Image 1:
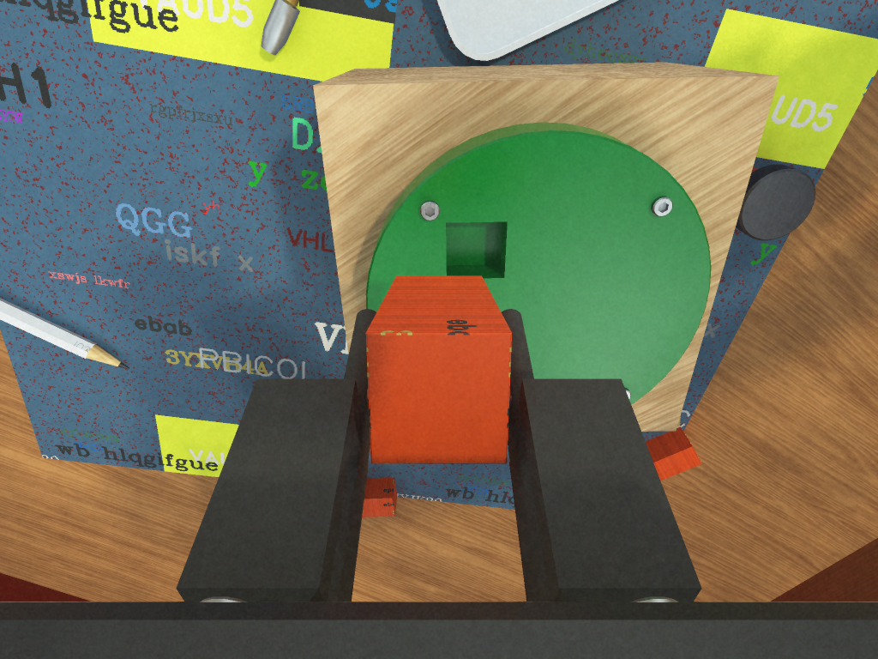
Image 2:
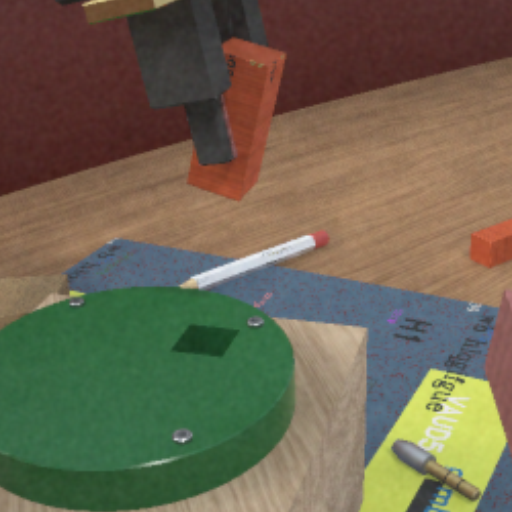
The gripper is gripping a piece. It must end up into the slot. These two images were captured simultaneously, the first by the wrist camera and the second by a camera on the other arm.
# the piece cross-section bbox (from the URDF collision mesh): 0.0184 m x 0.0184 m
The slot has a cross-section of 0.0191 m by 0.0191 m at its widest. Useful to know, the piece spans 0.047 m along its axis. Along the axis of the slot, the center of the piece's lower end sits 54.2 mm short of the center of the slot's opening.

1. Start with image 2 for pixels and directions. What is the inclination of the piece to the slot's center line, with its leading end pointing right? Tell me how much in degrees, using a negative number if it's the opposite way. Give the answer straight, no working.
-14.3

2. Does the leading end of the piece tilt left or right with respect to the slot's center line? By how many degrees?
Left, 14.3 deg

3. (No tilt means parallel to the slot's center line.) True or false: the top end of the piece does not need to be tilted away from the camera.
False

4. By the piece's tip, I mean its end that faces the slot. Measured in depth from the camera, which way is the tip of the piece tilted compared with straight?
Away from the camera

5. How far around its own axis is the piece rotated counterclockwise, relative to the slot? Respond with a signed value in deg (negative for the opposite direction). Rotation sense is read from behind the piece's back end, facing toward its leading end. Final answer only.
-1.1
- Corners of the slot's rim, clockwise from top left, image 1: (445, 222), (507, 221), (504, 278), (446, 279)
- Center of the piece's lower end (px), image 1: (439, 317)

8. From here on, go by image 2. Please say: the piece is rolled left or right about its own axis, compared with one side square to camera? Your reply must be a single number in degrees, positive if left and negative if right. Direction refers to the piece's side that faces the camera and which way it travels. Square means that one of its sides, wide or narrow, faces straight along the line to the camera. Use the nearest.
+15.8
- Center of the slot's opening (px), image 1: (476, 251)
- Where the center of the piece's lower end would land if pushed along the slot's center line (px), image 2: (233, 325)

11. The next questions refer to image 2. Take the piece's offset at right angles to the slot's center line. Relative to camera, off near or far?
Far

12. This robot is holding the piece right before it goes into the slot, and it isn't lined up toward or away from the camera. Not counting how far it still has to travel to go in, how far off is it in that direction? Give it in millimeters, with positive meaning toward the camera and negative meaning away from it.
-8.6 mm
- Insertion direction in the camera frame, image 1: [0.00, -0.51, 0.86]
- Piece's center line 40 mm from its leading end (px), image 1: (438, 382)
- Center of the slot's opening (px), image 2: (205, 340)
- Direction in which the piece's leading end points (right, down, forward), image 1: [0.00, -0.26, 0.97]
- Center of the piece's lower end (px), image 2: (222, 183)
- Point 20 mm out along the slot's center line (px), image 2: (200, 289)
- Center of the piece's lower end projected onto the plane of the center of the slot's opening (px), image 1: (438, 233)

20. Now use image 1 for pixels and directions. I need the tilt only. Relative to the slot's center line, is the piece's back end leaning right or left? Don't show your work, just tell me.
Right

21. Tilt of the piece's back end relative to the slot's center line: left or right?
Right

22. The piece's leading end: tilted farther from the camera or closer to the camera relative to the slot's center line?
Farther

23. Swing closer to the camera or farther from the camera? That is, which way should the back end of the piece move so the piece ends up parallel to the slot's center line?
Farther
